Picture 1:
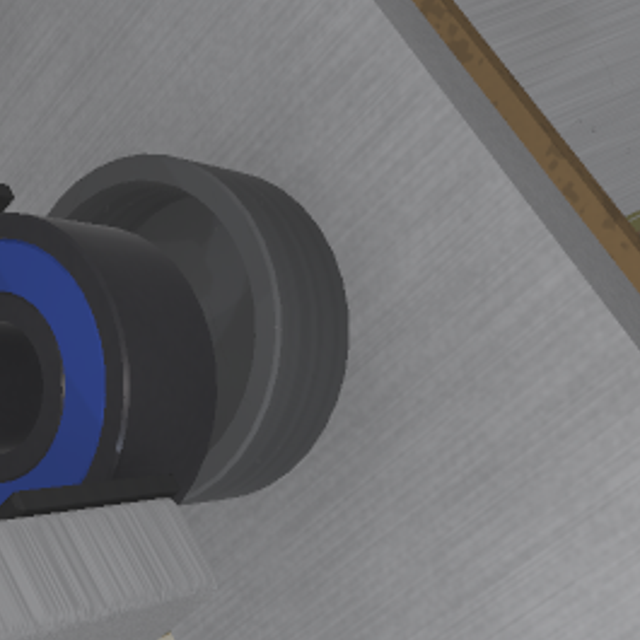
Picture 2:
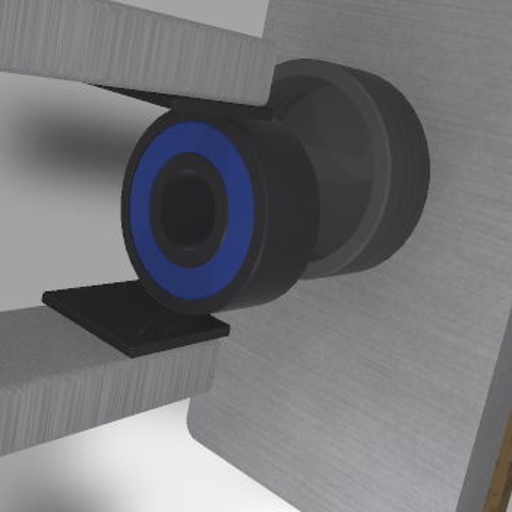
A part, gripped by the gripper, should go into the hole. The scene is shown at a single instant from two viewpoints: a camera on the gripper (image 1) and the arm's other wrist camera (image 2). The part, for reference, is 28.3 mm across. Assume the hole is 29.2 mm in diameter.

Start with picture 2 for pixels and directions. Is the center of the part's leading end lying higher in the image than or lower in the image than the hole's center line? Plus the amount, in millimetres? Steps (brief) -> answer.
Leading end at (242, 209), hole at (294, 169)
Gap along the axis ≈ 9.7 mm
Pushed straight in, it lands at (285, 208)
Its miss has a component of 38.6 px toward the bottom of the picture
Scale that way ≈ 6.43 px/mm
Offset = 38.6 / 6.43 = 6.0 mm
Answer: lower, 6.0 mm

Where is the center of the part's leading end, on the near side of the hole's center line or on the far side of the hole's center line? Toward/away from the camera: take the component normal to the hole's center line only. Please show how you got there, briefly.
Picture 2: leading end at (242, 209), hole at (294, 169)
Picture 1: leading end at (89, 387), hole at (132, 332)
Let g be the gap along the axis, d the offset away from picture 2's camera, and s the offset downward in picture 2
s ≈ 6.0 mm
In picture 2 it looks 7.3 mm out along the axis: 0.63 g + 0.78 d - 0.03 s = 7.3
In picture 1 it looks 5.0 mm across the axis (down is positive): 0.82 d + 0.58 s = 5.0
Solving: g = 9.6 mm, d = 1.9 mm
Answer: far side

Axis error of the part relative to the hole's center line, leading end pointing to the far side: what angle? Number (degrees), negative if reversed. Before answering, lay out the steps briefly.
If it were straight, the part would be seen about 43° from end-on
It's seen about 43° from end-on
Its rear end leans 43 - 43 = 0°
Answer: 0
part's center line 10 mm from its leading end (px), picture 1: (5, 387)
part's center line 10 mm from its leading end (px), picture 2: (191, 209)
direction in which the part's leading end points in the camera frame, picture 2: [0.59, 0.00, 0.81]
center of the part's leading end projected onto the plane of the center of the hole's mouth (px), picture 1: (160, 386)
